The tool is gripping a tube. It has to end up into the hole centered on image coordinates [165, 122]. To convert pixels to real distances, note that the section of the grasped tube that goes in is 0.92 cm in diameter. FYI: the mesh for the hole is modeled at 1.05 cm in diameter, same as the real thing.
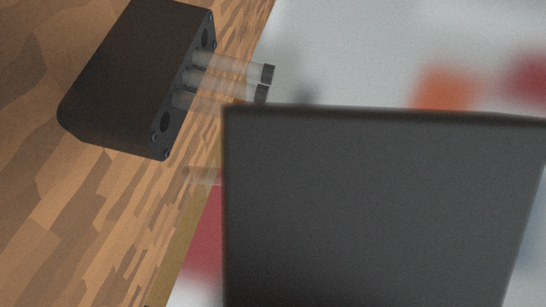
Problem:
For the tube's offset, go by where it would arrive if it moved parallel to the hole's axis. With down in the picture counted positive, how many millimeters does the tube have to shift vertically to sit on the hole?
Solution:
-23.4 mm

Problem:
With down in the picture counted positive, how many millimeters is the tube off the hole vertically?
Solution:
23.4 mm

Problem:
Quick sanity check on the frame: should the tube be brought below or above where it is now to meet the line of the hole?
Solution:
Above

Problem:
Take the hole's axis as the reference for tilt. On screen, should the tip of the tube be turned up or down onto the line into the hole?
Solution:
up

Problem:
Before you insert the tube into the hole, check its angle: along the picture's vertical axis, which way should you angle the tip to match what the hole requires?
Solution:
Up

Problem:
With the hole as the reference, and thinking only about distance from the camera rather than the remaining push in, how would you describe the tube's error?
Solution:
Further from the camera than the target
